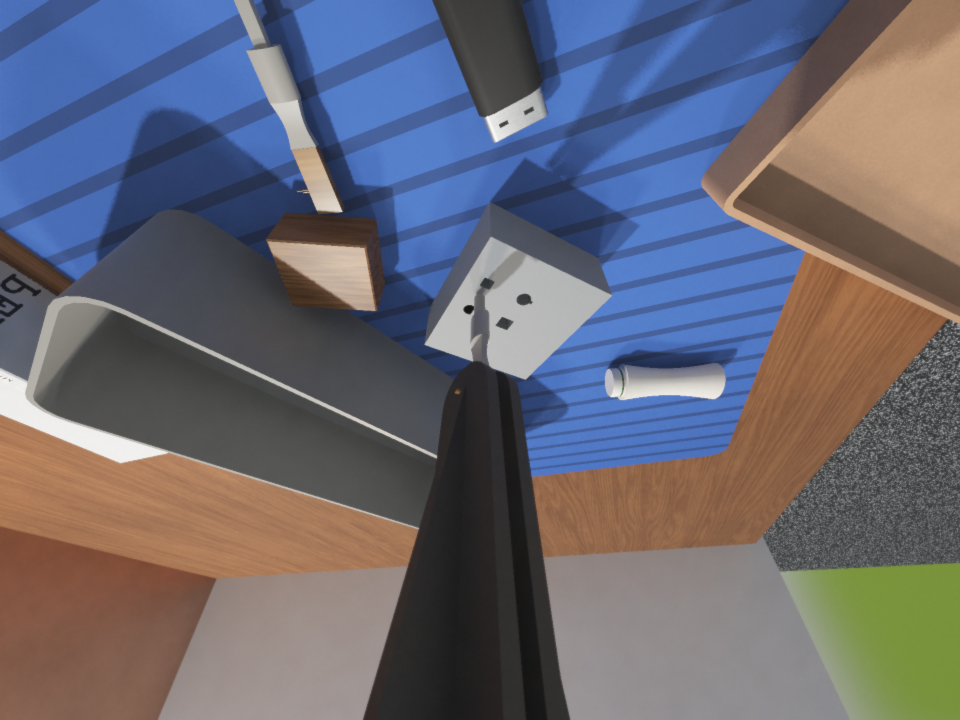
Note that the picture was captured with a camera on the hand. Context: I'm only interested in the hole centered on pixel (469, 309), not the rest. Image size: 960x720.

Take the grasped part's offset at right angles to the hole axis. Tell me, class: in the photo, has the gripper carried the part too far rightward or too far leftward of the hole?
It has carried it too far rightward.

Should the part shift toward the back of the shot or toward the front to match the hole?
Toward the back

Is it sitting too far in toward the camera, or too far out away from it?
Too far in toward the camera

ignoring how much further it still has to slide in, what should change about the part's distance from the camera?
make it farther
